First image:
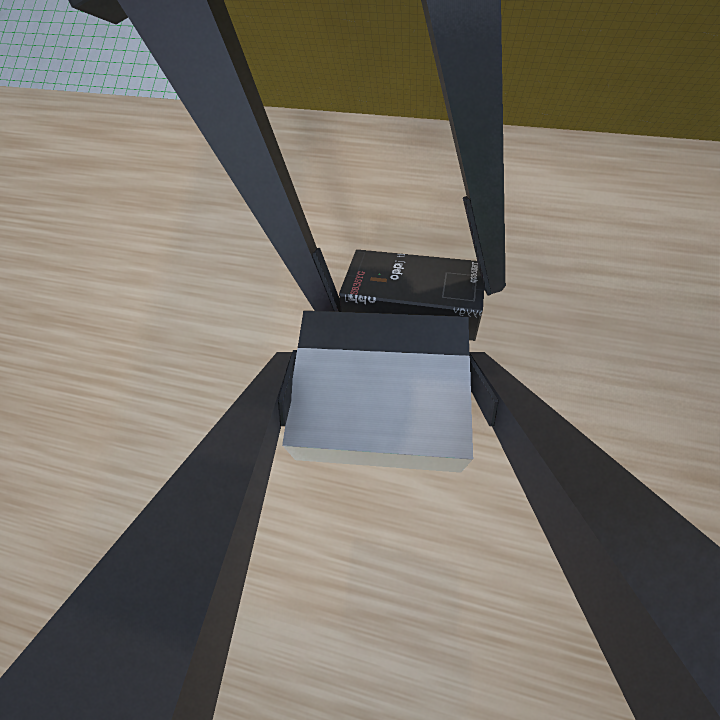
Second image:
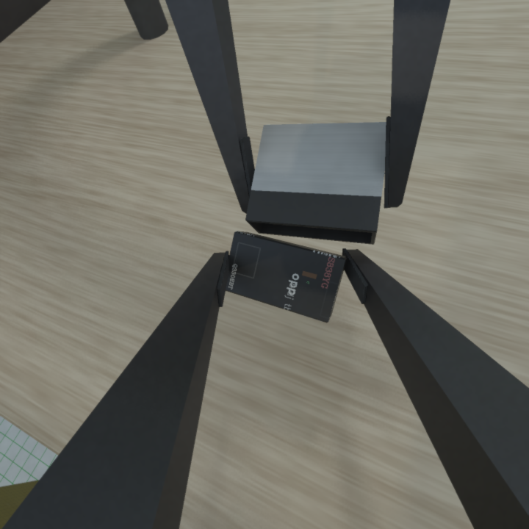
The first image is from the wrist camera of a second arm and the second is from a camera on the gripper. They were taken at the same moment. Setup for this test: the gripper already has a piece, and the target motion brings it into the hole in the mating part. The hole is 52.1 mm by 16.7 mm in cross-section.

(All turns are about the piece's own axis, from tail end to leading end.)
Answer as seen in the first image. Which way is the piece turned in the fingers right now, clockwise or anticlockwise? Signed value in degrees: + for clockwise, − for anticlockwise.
18

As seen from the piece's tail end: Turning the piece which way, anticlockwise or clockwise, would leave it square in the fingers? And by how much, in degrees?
Clockwise, 18 deg
